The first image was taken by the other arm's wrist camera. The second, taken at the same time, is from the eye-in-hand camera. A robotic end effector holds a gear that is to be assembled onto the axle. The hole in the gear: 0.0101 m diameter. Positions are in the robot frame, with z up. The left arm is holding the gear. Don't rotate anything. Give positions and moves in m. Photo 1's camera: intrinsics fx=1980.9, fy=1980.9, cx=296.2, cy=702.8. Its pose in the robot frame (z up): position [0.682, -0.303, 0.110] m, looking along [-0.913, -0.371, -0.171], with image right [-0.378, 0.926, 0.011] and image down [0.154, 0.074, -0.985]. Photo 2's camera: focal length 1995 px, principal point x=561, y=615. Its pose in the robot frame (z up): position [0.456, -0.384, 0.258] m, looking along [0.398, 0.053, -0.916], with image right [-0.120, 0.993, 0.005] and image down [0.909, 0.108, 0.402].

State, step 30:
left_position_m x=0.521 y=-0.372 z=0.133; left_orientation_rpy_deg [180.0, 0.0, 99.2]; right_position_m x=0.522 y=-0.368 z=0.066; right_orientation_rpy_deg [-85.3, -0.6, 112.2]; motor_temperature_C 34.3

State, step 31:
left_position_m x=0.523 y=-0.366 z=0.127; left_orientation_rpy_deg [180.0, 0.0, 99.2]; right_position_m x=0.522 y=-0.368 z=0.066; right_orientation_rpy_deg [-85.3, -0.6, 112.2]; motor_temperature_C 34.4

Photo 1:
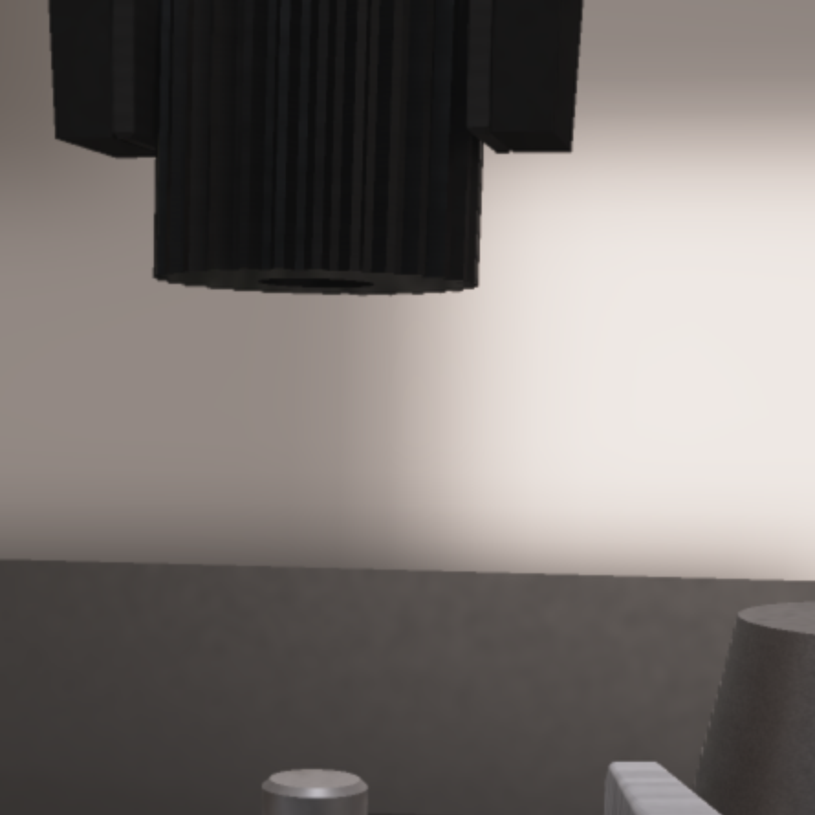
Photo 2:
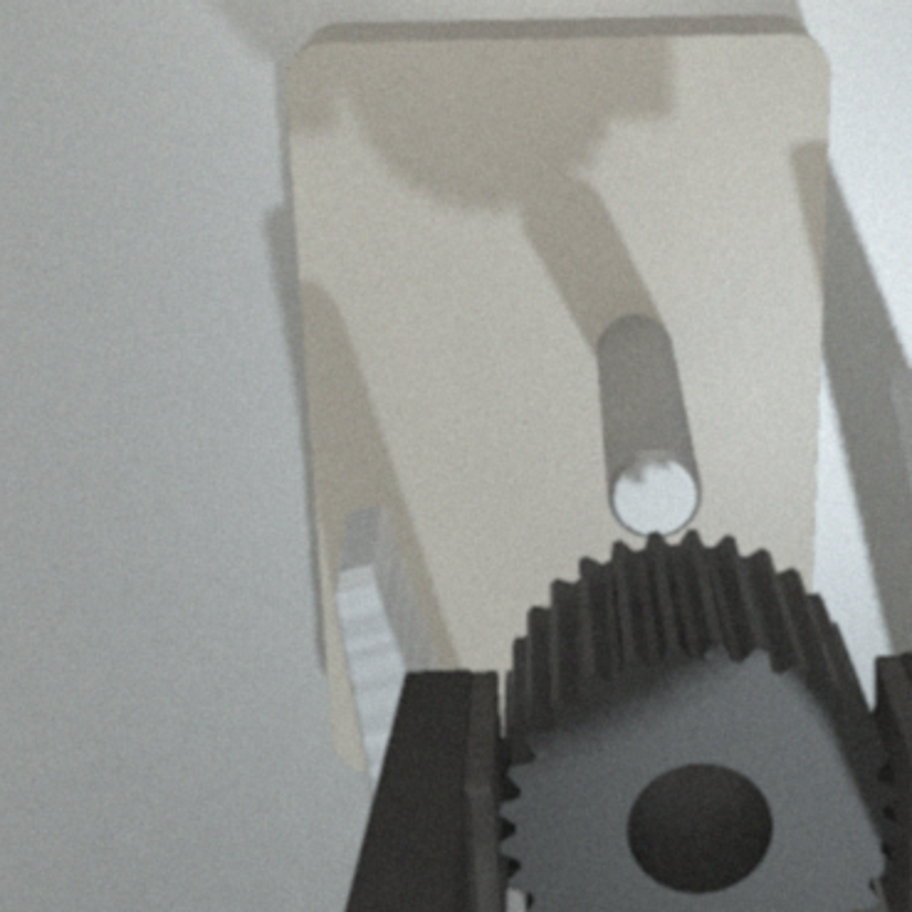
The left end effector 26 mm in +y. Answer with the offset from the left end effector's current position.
x=0.000 y=0.026 z=0.000

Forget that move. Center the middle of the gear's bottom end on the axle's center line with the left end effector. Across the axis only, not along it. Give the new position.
x=0.522 y=-0.366 z=0.127
